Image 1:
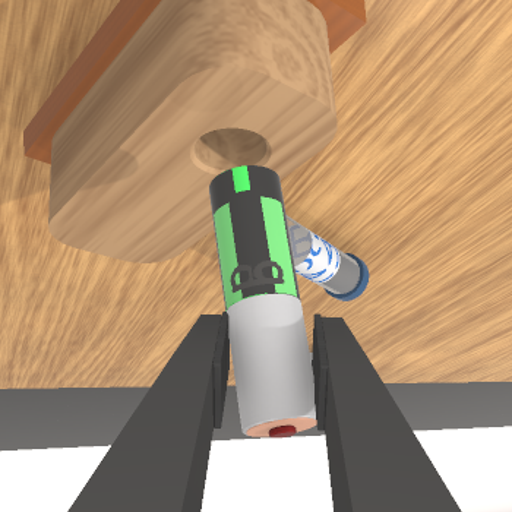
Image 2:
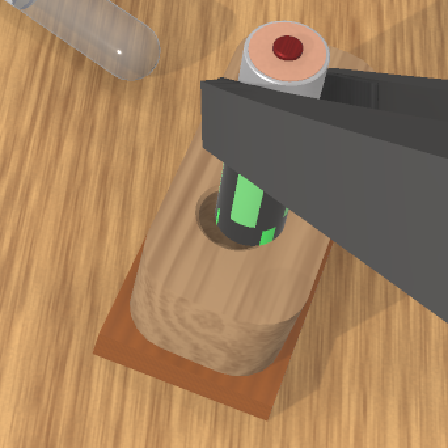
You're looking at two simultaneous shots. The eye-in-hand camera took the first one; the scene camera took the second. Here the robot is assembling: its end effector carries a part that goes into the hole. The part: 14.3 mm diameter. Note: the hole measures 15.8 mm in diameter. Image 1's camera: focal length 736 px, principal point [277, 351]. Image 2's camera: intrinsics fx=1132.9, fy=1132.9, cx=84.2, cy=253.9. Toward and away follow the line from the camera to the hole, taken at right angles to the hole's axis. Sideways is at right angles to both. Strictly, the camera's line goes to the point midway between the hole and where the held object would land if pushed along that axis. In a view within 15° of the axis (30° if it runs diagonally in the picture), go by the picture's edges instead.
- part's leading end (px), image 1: [244, 183]
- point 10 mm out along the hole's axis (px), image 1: [232, 193]
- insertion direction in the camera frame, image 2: [-0.09, 0.52, 0.85]
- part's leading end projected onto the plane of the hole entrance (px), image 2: [237, 250]

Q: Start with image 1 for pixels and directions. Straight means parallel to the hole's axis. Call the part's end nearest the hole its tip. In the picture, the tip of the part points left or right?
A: left
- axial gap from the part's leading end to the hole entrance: 13 mm

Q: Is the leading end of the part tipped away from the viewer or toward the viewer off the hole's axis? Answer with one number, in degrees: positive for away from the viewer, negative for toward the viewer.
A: -2

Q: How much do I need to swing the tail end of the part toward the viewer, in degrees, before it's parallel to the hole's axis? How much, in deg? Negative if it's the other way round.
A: 2
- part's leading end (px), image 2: [250, 217]
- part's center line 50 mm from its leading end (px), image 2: [287, 50]
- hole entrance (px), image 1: [230, 153]
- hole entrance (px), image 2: [235, 216]

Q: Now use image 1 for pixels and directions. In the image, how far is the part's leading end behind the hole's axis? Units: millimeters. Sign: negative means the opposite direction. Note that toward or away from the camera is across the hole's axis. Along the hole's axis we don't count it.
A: -8

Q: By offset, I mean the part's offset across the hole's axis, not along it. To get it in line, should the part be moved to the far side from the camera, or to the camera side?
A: To the far side from the camera, 8 mm.
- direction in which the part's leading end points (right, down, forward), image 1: [-0.15, -0.94, 0.30]
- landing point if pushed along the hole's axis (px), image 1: [241, 128]

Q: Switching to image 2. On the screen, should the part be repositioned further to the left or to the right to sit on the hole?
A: It should be repositioned further to the left.

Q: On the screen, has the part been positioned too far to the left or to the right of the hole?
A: It has been positioned too far to the right.
